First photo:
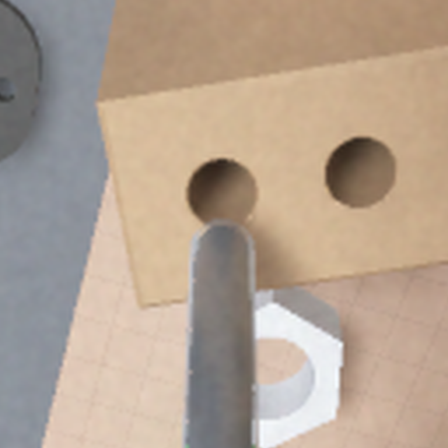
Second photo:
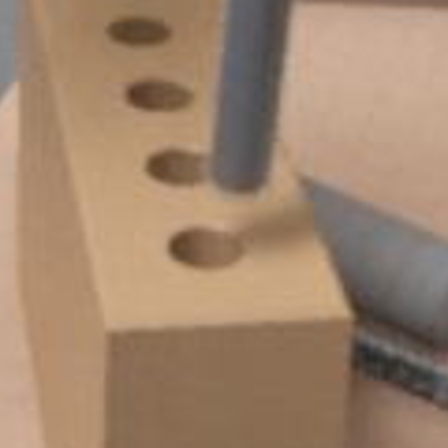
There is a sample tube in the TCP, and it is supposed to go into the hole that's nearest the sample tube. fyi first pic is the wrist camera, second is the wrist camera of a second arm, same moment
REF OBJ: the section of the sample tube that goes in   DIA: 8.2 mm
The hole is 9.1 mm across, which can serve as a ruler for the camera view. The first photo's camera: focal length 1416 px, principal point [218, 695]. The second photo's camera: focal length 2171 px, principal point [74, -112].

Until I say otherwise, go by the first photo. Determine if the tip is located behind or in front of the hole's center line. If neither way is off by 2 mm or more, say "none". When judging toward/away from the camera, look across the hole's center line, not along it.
Behind

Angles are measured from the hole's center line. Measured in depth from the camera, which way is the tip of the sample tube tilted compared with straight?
Toward the camera

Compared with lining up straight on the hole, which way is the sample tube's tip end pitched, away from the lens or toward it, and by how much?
Toward the lens, 3°
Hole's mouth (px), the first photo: [222, 195]
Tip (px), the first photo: [222, 246]
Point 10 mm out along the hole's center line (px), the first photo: [222, 226]
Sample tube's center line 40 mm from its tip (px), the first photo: [220, 422]
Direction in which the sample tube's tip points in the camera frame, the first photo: [0.01, -0.69, 0.72]
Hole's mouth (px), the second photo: [206, 246]
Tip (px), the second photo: [237, 185]
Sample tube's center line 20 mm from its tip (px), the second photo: [256, 33]
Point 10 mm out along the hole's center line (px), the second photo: [210, 173]
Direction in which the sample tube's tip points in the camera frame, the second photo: [-0.07, 0.91, 0.41]
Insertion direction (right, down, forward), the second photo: [-0.02, 0.91, 0.41]
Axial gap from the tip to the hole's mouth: 8.5 mm
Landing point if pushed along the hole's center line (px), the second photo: [234, 247]
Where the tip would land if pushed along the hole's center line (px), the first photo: [222, 219]
